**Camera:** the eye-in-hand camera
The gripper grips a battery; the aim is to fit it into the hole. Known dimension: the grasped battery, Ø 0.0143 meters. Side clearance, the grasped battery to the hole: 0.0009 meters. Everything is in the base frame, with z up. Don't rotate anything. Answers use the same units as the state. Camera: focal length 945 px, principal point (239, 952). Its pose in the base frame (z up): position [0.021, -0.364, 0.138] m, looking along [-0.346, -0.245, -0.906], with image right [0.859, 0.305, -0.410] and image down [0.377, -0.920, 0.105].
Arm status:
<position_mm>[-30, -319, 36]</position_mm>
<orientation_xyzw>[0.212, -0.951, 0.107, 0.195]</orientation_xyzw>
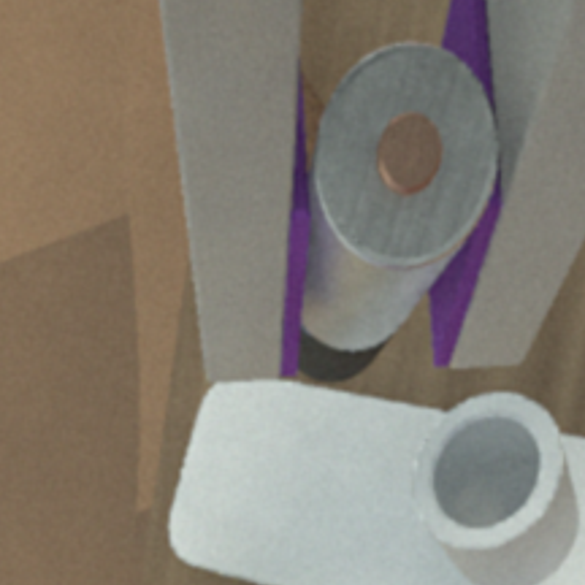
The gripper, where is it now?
[-30, -319, 36]
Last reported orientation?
[0.212, -0.951, 0.107, 0.195]
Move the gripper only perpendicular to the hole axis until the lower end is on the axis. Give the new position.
[-14, -324, 36]
